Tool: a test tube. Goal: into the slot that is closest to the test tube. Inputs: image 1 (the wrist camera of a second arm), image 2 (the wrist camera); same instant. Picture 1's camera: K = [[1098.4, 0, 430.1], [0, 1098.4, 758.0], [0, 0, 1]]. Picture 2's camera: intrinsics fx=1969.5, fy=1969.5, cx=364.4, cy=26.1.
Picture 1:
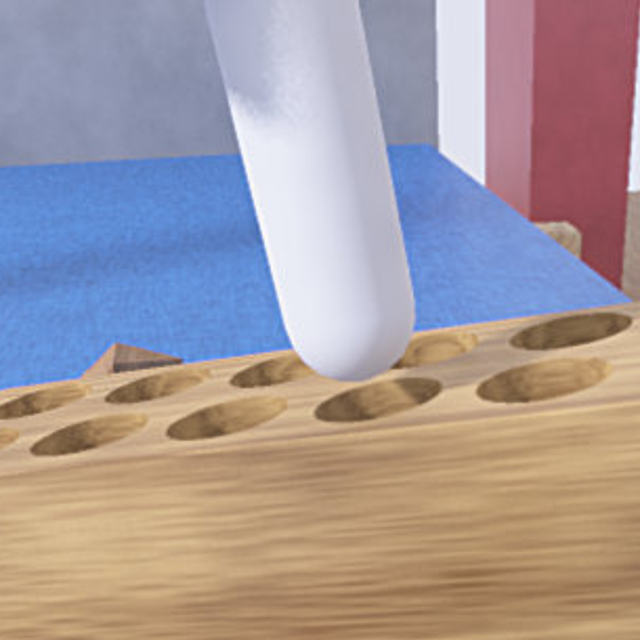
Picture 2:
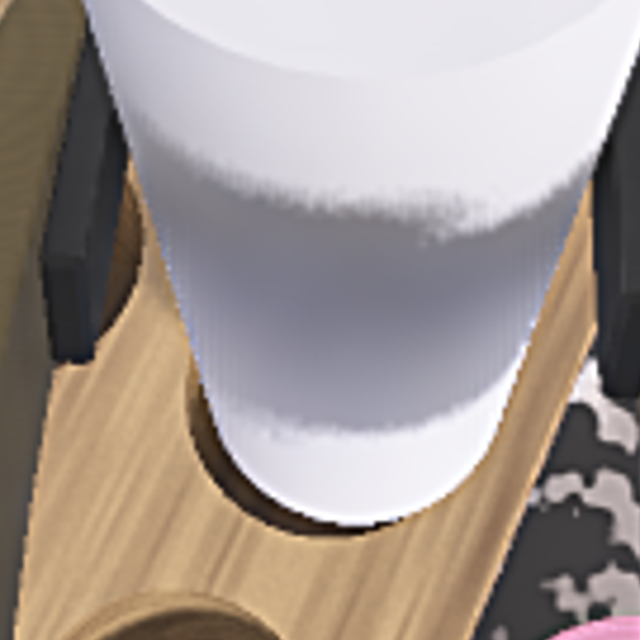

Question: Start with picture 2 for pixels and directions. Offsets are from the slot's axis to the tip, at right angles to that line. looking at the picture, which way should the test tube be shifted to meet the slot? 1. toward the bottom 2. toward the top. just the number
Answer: 2

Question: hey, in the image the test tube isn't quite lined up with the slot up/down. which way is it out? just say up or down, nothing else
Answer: down

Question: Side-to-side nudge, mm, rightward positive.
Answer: -2.7 mm

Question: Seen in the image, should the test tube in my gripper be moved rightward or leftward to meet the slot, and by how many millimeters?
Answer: Leftward, 2.7 mm
